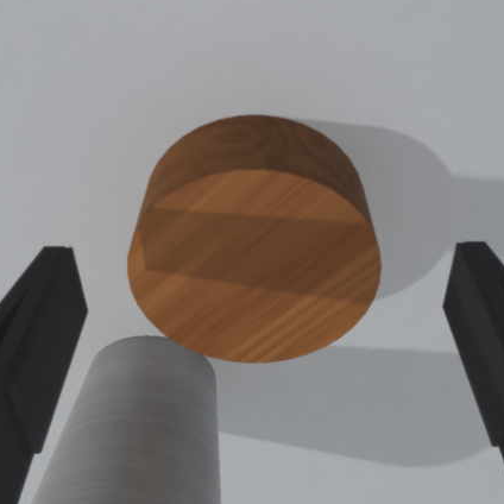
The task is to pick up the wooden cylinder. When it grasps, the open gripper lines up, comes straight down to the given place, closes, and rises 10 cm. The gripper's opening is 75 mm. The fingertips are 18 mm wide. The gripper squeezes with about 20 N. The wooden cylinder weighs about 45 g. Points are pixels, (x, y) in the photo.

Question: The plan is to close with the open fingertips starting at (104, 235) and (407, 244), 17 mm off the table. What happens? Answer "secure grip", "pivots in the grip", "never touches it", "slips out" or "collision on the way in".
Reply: secure grip
